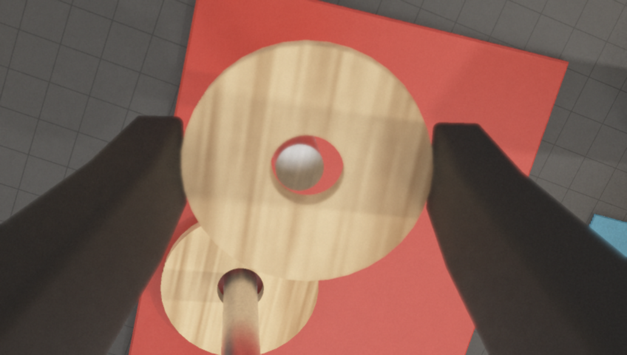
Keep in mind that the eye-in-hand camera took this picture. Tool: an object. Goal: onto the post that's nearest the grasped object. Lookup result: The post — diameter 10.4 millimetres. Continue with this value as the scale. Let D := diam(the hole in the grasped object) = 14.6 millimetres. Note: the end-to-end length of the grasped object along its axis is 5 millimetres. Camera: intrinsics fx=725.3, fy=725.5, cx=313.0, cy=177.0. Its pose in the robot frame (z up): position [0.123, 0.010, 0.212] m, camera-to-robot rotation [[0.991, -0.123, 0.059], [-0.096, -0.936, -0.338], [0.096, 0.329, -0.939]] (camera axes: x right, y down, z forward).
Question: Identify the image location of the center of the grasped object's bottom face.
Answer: [307, 161]

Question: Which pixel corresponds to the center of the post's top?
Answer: [299, 167]

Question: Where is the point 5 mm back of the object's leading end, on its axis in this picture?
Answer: [306, 170]

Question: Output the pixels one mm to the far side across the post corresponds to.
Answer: 4.4

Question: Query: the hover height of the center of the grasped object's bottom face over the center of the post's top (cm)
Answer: 0.8 cm

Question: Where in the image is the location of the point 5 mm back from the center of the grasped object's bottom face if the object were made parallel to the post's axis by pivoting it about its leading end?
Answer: [309, 169]

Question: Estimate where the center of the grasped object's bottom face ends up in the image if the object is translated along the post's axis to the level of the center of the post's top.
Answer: [303, 149]

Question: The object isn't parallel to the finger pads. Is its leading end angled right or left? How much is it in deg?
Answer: 0 deg

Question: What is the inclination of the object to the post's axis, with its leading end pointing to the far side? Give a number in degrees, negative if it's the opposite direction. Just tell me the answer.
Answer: -1

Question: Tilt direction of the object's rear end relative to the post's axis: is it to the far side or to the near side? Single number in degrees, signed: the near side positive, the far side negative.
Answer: -1

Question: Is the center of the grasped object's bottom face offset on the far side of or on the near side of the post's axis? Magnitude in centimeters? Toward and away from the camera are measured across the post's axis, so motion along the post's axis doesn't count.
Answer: Near side, 0.4 cm

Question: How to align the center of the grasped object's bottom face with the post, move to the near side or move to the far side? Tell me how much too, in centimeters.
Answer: Far side, 0.4 cm

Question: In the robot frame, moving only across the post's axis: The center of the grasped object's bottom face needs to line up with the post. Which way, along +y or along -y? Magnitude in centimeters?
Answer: -y, 0.4 cm

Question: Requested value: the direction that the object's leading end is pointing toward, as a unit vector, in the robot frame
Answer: [0.11, 0.03, -0.99]

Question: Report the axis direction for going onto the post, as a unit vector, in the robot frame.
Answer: [0.00, 0.00, -1.00]

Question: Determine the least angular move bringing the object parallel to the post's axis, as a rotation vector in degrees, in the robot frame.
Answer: [-2, 6, 0]

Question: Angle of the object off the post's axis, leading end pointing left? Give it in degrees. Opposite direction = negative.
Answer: -6

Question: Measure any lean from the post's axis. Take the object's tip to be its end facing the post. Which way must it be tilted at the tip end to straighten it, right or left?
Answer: left

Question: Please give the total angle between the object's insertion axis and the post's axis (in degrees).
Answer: 7 deg
